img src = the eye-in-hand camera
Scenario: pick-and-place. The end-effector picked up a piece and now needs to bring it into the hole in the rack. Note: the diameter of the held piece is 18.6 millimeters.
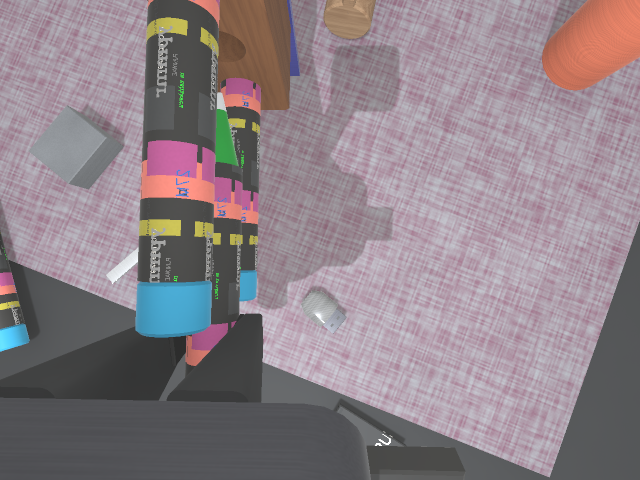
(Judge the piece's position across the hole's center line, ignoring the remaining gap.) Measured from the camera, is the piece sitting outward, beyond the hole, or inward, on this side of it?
Outward
